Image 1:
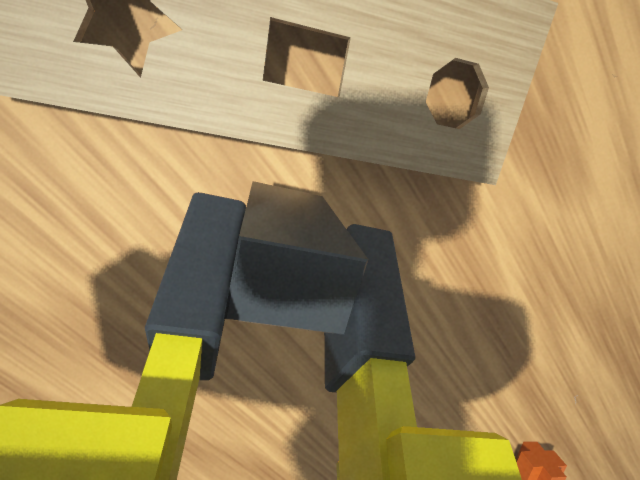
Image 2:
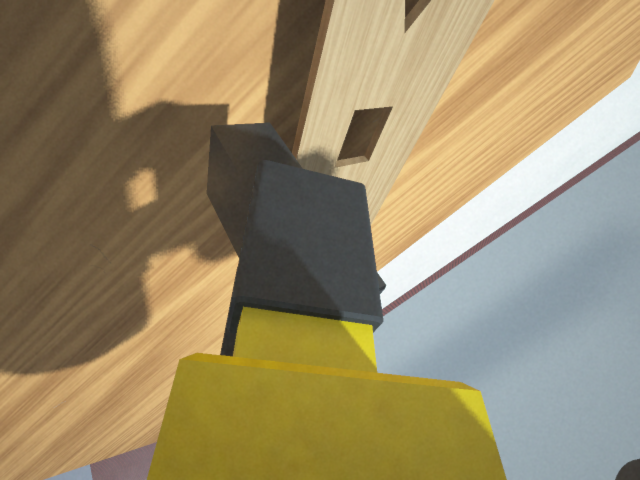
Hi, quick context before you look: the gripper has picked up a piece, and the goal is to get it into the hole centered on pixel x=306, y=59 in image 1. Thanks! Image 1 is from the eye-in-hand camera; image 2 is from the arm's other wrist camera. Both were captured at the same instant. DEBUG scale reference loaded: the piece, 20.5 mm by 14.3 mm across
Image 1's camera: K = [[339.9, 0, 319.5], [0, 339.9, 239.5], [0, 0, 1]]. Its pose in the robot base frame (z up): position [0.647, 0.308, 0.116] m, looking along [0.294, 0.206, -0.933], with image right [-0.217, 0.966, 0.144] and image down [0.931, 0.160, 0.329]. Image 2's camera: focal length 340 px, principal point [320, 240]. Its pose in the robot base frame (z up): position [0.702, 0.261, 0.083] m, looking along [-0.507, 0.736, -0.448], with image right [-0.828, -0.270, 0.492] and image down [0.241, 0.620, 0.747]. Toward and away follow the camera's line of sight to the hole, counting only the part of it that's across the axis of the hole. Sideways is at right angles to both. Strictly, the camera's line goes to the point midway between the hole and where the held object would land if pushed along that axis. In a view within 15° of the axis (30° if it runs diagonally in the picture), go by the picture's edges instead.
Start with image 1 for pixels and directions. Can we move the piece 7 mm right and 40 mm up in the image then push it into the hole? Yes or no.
No. Turn the piece 3° counterclockwise, as seen from its rear end. Then make that move, and push it straight in.
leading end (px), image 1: [283, 212]
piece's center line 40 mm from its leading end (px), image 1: [292, 266]
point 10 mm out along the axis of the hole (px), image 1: [311, 51]
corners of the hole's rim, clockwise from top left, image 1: [270, 16], [350, 37], [339, 97], [262, 80]
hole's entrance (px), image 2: [362, 138]
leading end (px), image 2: [236, 158]
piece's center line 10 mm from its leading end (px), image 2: [252, 185]
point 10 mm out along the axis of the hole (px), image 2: [381, 159]
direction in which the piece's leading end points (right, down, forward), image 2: [-0.49, -0.75, 0.45]
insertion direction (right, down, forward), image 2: [-0.49, -0.75, 0.45]
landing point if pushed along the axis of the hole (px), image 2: [235, 158]
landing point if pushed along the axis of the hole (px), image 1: [283, 212]
